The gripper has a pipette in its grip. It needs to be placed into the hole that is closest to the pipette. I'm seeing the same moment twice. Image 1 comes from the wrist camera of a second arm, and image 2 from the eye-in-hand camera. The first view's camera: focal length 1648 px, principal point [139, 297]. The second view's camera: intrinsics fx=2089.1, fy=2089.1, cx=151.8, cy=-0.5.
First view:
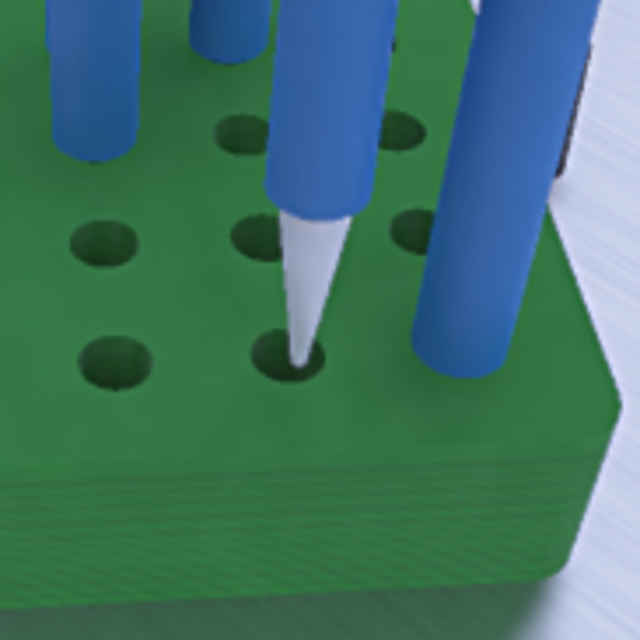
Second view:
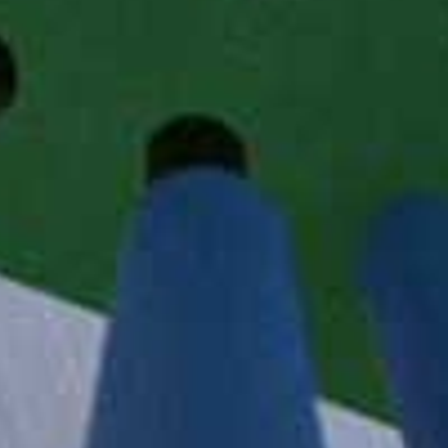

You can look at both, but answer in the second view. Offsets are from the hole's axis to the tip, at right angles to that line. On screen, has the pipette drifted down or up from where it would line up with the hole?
Down
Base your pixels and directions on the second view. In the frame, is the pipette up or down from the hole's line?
It's down from the line in the frame.
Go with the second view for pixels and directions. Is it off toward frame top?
No
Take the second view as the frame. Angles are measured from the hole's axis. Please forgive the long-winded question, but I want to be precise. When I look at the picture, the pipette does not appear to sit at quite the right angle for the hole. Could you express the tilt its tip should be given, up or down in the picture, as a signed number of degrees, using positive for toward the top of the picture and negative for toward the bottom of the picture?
+2°
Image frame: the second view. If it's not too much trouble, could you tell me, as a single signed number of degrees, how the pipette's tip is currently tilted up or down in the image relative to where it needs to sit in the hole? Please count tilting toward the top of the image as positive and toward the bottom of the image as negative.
-2°
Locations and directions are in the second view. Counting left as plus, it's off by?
-0.7 mm
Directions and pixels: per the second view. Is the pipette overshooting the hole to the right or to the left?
right
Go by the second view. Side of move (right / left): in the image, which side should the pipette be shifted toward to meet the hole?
Left
